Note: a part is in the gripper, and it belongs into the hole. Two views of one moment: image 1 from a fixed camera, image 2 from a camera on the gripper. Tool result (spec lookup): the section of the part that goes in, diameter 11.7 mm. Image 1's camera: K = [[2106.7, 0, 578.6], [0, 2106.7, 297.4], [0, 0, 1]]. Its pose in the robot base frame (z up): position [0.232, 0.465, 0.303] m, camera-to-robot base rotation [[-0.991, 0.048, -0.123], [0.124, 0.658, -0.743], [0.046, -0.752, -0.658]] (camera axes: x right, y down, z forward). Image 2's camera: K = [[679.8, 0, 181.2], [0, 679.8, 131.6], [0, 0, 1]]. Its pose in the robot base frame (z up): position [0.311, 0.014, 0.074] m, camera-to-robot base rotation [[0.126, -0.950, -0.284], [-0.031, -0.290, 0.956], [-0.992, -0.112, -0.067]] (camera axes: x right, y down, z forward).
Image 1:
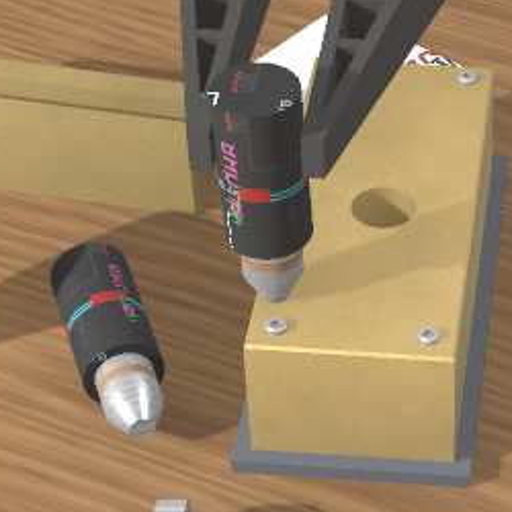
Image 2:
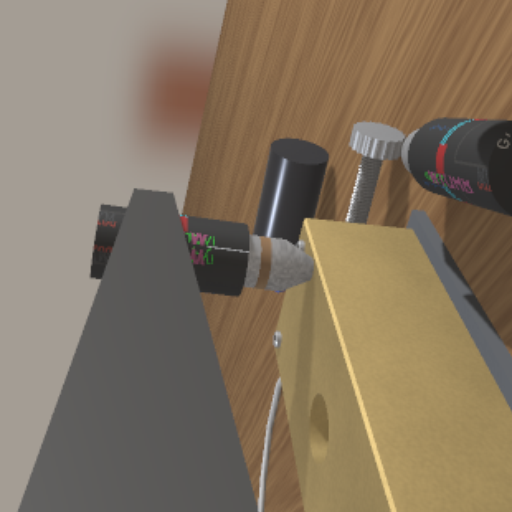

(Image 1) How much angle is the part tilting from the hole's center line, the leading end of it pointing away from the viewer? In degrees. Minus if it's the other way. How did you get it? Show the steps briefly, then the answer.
Leading end at [275, 293]
30 mm back along its center line: [263, 173]
If it were straight, that would be at [268, 171]
The difference has a component of 1.3 px toward the viewer
At about 3.32 px/mm, that's 1.3 / 3.32 = 0.4 mm
Its back end leans asin(0.4 / 30) = 1° that way, so its leading end points away from the viewer
So: 1

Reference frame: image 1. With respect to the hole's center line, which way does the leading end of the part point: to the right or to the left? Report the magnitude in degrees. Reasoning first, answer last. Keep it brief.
Leading end at [275, 293]
30 mm back along its center line: [263, 173]
If it were straight, that would be at [268, 171]
The difference has a component of 4.5 px to the left
At about 5.46 px/mm, that's 4.5 / 5.46 = 0.8 mm
Its back end leans asin(0.8 / 30) = 2° that way, so its leading end points to the right
So: right, 2°

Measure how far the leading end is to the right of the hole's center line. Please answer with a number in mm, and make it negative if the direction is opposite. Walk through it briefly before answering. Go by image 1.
Leading end at [275, 293], hole at [383, 207]
Gap along the axis ≈ 0.2 mm
Pushed straight in, it lands at [276, 294]
Its miss has a component of 111.0 px to the left
Scale that way ≈ 5.04 px/mm
Offset = 111.0 / 5.04 = 22.0 mm
So: -22.0

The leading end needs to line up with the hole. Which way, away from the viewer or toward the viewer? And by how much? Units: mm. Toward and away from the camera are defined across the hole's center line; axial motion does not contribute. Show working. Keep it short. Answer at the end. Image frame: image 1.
Image 1: leading end at [275, 293], hole at [383, 207]
Image 2: leading end at [310, 268], hole at [318, 428]
Let g be the gap along the axis, d the offset away from image 1's camera, and s the offset to the right in image 1
s ≈ -22.0 mm
In image 1 it looks -16.5 mm out along the axis: 0.78 g + 0.63 d + 0.02 s = -16.5
In image 2 it looks 1.9 mm out along the axis: 0.96 g - 0.22 d + 0.18 s = 1.9
Solving: g = 0.2 mm, d = -25.7 mm
So: away, 25.7 mm
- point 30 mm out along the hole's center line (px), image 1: [381, 87]
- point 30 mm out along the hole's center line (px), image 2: [171, 416]
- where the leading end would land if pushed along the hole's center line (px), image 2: [311, 269]

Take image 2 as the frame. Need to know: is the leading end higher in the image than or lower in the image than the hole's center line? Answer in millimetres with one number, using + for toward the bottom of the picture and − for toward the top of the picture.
-32.6

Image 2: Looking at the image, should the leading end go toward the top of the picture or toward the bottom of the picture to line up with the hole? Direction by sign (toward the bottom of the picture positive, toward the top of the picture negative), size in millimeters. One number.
32.6
